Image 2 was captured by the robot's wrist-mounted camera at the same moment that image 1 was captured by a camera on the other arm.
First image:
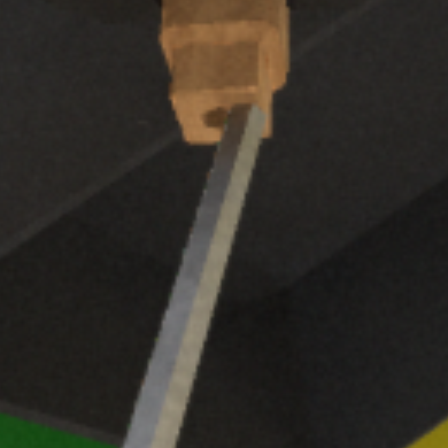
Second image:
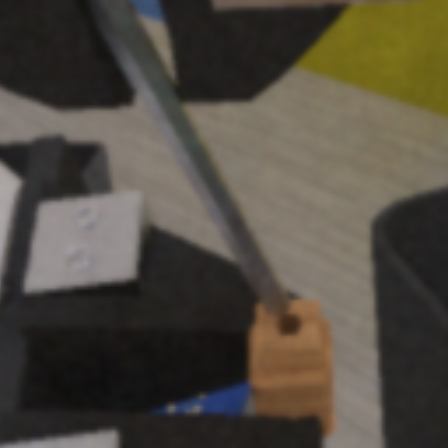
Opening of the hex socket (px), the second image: (288, 324)
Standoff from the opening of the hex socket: 1 mm
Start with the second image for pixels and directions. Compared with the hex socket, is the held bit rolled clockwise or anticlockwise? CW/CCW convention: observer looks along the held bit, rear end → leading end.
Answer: Clockwise
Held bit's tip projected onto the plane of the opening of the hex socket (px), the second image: (279, 308)
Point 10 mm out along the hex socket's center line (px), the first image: (216, 213)
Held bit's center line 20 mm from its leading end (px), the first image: (193, 297)
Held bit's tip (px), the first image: (247, 114)
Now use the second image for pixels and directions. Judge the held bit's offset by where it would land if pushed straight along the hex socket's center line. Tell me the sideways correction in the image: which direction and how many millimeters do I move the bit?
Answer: Right, 1 mm
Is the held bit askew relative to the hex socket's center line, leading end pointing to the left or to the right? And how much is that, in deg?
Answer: 11° right
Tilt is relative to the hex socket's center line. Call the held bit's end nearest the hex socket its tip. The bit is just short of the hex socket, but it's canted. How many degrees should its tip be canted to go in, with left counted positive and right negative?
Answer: +11°
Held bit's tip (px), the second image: (279, 306)
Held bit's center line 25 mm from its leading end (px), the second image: (233, 225)
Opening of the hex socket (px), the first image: (221, 118)
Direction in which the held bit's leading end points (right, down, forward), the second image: [0.12, 0.59, 0.80]
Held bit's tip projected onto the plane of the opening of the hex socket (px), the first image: (248, 109)
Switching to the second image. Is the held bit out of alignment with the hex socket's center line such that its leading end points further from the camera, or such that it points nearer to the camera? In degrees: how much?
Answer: 9° further
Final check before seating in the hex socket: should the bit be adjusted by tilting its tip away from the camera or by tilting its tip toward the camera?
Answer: It should be adjusted by tilting its tip 9° toward the camera.
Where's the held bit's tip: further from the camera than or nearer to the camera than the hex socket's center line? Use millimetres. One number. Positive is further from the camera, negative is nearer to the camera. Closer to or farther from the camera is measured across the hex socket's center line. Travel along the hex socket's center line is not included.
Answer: +3
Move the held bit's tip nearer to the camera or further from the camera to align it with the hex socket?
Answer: Nearer
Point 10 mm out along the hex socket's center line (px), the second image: (285, 283)
